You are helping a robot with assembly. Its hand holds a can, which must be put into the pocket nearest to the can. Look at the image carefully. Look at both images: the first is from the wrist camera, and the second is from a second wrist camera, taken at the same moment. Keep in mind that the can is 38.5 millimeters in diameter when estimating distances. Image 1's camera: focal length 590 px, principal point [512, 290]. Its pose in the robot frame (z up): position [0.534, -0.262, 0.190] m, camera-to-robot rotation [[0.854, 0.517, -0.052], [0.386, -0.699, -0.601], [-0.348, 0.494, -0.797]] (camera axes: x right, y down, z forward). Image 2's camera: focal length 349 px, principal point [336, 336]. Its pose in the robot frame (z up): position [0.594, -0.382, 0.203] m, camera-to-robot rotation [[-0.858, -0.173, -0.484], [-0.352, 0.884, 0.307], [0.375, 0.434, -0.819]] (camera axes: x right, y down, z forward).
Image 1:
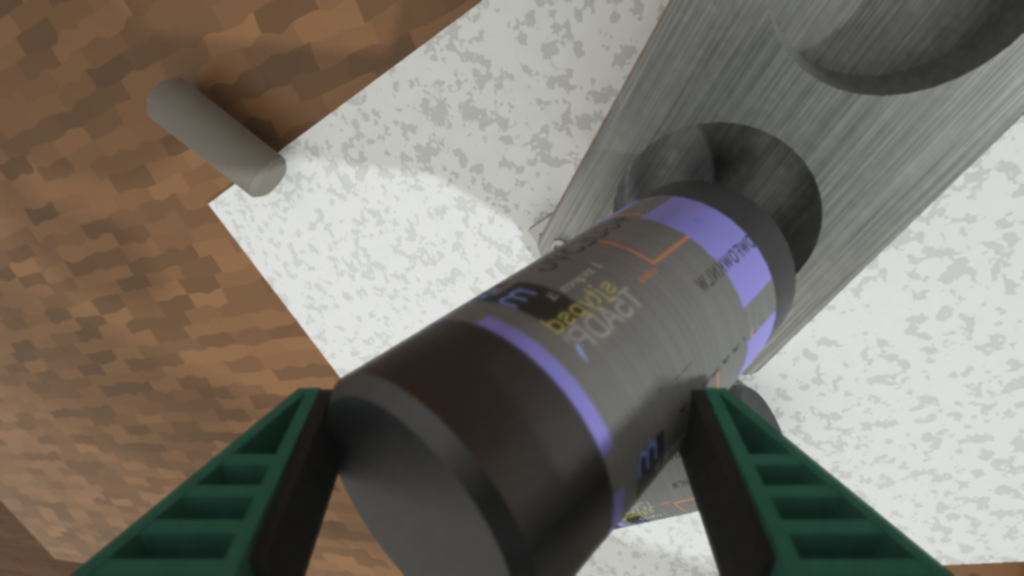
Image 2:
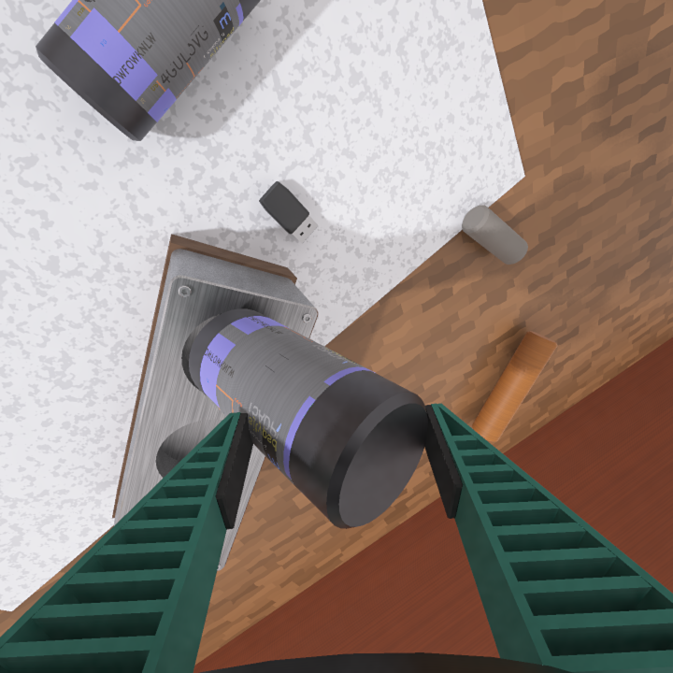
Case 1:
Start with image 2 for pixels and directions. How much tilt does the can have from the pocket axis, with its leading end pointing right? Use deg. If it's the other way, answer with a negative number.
-21
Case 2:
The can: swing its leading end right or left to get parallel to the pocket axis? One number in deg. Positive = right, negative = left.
21
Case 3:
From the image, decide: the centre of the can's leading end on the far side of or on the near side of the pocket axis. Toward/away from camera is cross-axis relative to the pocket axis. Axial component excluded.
Near side
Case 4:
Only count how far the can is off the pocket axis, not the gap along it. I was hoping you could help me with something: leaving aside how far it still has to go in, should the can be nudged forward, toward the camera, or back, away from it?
back
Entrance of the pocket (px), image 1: [710, 221]
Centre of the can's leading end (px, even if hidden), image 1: [703, 265]
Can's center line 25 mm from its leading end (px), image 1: [642, 317]
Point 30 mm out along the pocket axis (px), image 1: [697, 289]
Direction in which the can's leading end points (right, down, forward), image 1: [0.66, -0.41, 0.63]
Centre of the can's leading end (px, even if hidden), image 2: [234, 352]
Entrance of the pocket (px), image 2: [235, 357]
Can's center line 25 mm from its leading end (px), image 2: [267, 377]
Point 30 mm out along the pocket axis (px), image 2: [246, 396]
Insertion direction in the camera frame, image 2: [-0.37, -0.43, 0.82]
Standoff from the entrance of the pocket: 7.9 mm
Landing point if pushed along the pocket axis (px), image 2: [231, 344]
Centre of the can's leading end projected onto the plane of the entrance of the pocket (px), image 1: [707, 249]
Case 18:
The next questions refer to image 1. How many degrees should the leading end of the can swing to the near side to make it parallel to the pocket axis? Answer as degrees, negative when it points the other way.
-1
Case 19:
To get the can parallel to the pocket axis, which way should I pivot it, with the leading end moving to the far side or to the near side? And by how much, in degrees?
Far side, 1°
